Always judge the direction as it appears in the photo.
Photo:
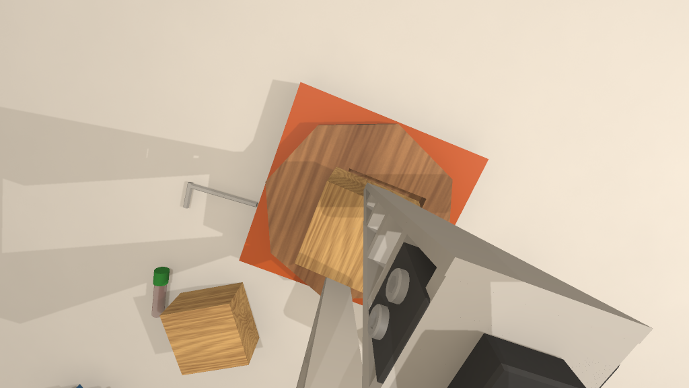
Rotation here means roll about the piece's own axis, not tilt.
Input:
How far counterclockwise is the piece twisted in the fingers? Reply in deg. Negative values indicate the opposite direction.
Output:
-0.2
